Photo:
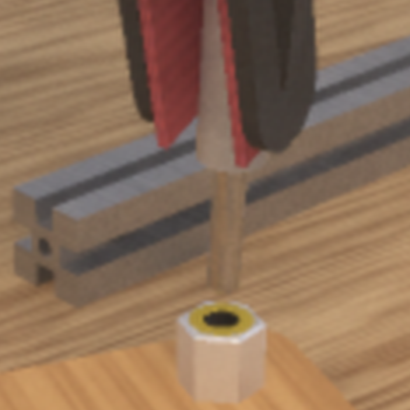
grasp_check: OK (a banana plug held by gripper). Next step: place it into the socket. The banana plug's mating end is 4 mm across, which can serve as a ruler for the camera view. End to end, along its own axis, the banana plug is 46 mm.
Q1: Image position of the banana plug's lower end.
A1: [223, 287]
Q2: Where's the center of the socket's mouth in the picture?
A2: [221, 319]
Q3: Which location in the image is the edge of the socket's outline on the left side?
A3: [203, 319]
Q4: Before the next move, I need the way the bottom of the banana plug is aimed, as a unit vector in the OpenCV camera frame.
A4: [-0.02, 0.87, 0.49]
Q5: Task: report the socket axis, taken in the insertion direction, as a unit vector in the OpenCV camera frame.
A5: [0.02, 0.90, 0.44]
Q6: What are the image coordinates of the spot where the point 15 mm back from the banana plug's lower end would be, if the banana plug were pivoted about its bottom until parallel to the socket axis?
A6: [225, 174]
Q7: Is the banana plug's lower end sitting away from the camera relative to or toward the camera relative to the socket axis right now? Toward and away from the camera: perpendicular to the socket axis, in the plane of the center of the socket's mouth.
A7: Away
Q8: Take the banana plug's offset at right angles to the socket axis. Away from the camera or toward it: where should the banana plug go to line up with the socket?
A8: Toward it
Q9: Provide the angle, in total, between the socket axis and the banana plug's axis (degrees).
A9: 3.8°
